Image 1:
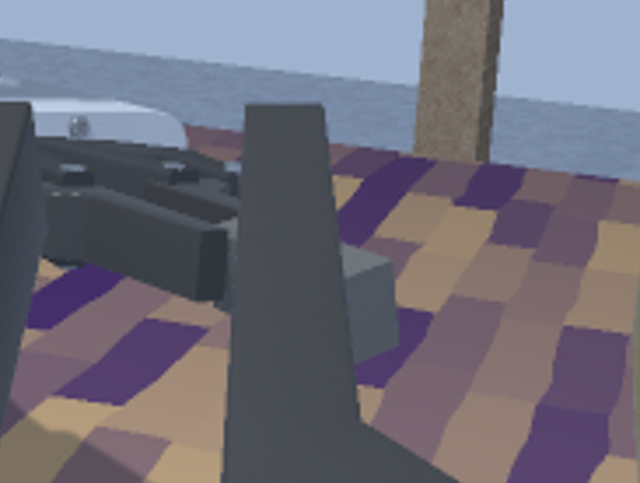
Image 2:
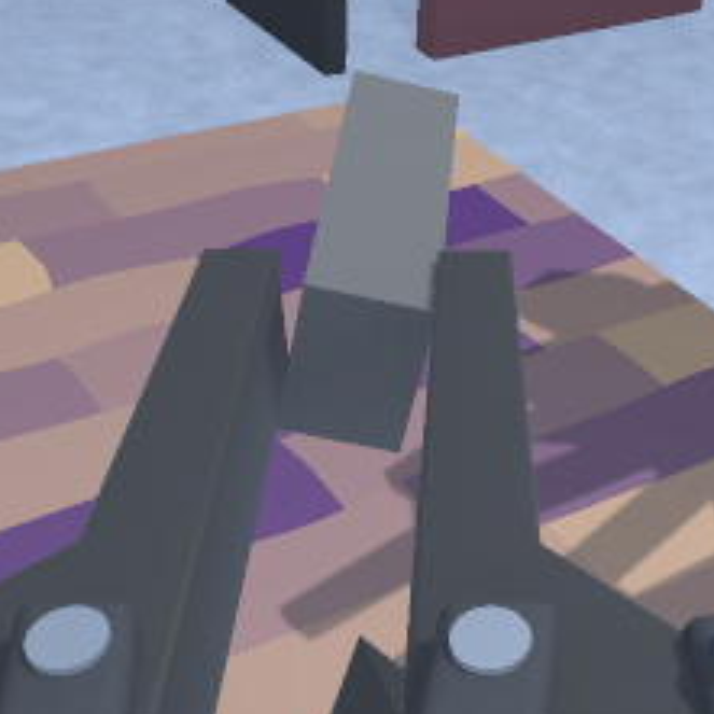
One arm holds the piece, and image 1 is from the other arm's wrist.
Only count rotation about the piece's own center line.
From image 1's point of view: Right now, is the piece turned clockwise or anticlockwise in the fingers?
anticlockwise
